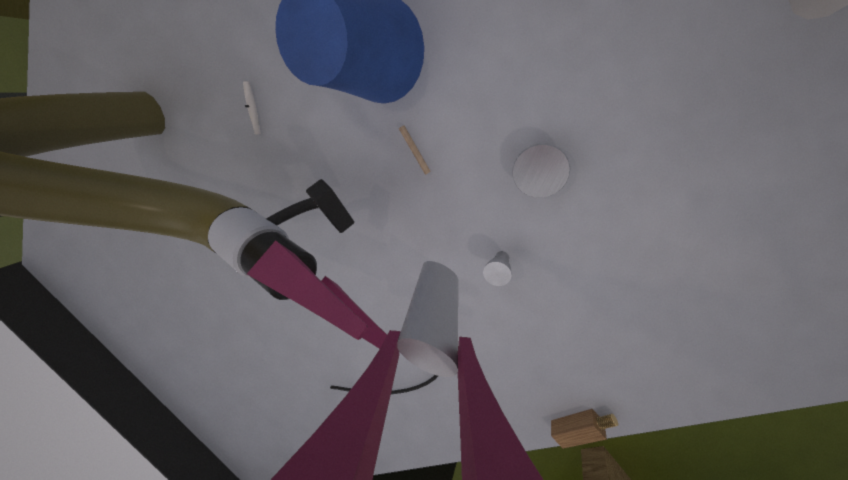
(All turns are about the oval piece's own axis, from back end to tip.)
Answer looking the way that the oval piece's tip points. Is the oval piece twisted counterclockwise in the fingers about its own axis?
No
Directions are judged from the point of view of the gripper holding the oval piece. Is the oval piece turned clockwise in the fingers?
Yes
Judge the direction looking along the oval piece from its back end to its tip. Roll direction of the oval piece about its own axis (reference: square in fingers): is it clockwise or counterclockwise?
Clockwise
